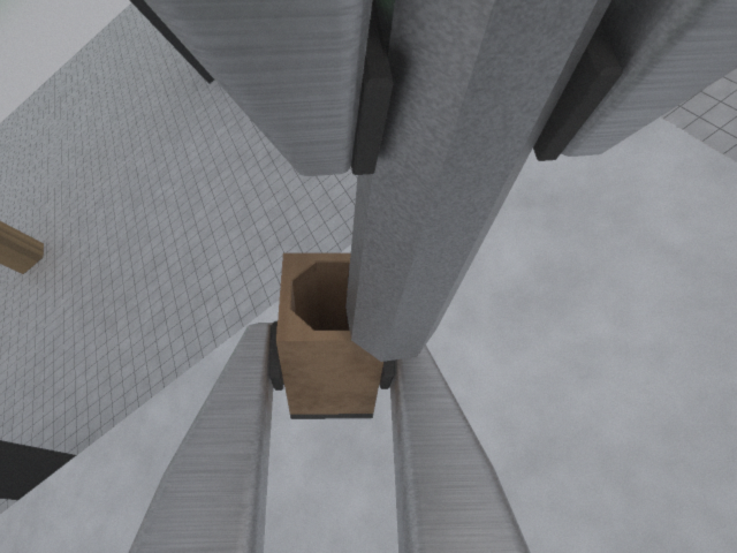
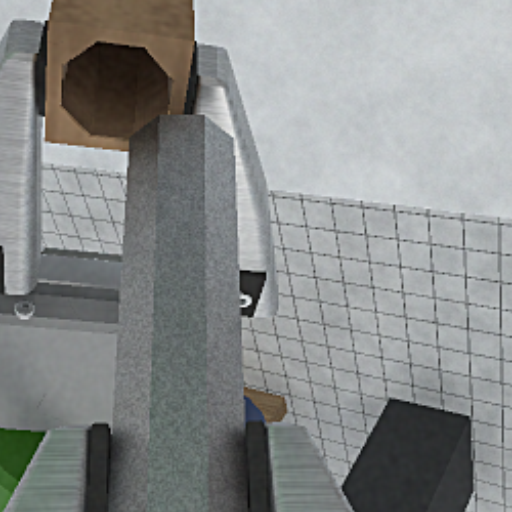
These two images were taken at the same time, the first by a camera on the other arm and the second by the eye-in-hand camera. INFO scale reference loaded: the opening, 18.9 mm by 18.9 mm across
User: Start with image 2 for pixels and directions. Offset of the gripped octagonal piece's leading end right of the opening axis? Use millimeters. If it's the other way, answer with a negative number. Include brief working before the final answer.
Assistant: Tip at x=182, y=153, opening at x=116, y=93
Gap along the axis ≈ 3.5 mm
Pushed straight in, it lands at x=181, y=142
Its miss has a component of 67.6 px right
Scale that way ≈ 5.61 px/mm
Offset = 67.6 / 5.61 = 12.0 mm
=> 12.0

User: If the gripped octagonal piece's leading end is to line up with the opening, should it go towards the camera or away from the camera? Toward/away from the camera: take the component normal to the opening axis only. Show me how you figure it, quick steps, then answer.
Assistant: Image 2: tip at x=182, y=153, opening at x=116, y=93
Image 1: tip at x=391, y=318, opening at x=332, y=294
Let g be the gap along the axis, d the offset away from image 2's camera, and s the offset to the right in image 2
s ≈ 12.1 mm
In image 2 it looks 9.1 mm out along the axis: 0.54 g + 0.84 d - 0.06 s = 9.1
In image 1 it looks -5.2 mm out along the axis: 0.55 g - 0.83 d + 0.06 s = -5.2
Solving: g = 3.5 mm, d = 9.5 mm
=> towards

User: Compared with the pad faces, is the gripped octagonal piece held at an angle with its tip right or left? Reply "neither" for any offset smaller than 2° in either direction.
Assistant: neither

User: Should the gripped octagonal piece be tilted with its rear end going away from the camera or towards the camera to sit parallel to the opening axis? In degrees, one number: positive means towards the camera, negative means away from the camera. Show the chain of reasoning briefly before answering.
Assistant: If it were straight, the gripped octagonal piece would be seen about 36° from end-on
It's seen about 45° from end-on
Its rear end leans 45 - 36 = 9° away from the camera, so its tip points towards the camera
=> 9
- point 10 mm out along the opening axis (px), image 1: x=332, y=268
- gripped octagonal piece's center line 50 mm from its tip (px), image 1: x=435, y=168
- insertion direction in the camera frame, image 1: [-0.05, 0.59, 0.80]
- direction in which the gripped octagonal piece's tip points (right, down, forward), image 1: [-0.06, 0.47, 0.88]
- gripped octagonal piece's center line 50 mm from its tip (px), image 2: x=179, y=393
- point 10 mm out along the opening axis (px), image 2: x=113, y=127
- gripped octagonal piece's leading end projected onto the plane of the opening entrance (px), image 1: x=389, y=326

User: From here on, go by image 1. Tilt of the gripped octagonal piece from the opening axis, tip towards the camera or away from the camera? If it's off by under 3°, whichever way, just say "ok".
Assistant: away

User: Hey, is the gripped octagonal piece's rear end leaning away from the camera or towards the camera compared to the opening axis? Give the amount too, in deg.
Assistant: towards, 8°

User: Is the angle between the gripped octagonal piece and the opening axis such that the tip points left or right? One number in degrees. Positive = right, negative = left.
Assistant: -1

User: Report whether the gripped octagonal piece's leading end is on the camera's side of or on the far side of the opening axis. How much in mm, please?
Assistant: camera's side, 7.1 mm

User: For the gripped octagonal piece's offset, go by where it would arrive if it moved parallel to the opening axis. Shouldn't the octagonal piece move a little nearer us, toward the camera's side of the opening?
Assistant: No
